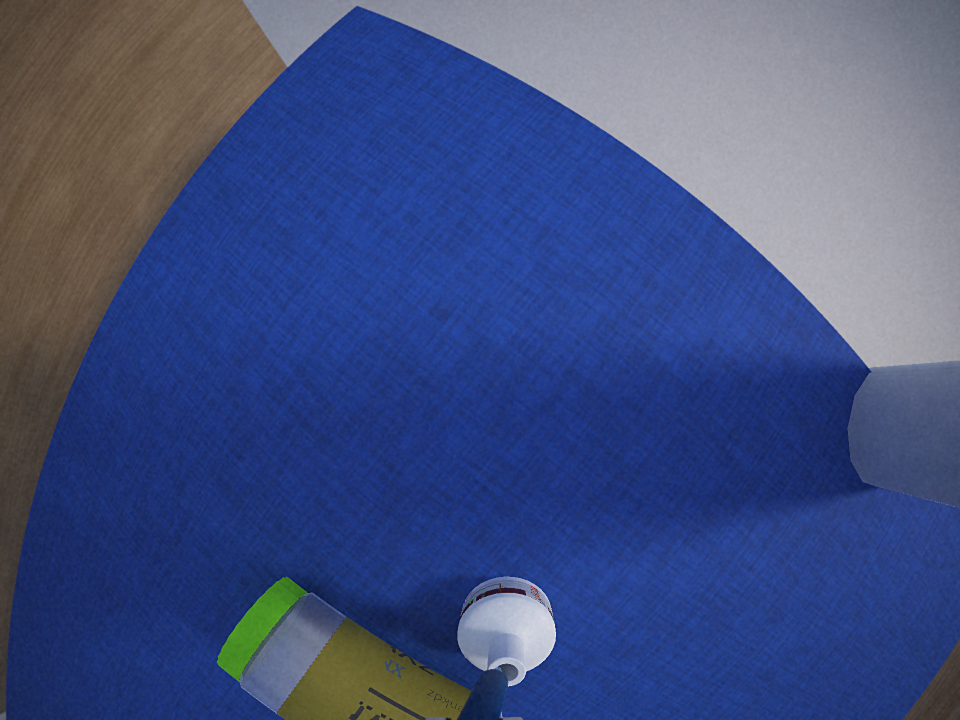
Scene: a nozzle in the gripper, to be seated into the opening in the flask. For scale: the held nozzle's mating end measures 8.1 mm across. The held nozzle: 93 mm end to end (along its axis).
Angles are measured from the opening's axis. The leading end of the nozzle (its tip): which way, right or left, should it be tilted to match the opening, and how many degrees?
Left, 4°
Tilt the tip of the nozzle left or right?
Left
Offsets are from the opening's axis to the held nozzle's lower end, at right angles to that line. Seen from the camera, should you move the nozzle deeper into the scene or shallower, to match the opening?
Deeper
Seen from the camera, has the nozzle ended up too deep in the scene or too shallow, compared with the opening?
Too shallow
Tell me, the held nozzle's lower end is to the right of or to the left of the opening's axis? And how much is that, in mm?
3 mm left
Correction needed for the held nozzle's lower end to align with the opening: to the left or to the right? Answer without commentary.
right
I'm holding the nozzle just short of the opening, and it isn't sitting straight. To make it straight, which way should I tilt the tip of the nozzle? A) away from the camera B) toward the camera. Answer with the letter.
B
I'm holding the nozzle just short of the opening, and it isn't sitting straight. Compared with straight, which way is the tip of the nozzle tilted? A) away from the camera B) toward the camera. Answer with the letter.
A
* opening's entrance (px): [506, 672]
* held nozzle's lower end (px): [498, 668]
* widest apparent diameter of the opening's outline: 24 px
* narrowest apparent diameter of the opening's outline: 18 px
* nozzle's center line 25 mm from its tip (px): [491, 687]
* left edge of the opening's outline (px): [494, 672]
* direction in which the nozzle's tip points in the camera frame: [0.13, 0.41, 0.90]
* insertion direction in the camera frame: [0.06, 0.07, 1.00]
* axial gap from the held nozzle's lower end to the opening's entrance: 2 mm
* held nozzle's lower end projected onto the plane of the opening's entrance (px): [498, 665]
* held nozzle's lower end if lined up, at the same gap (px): [506, 676]
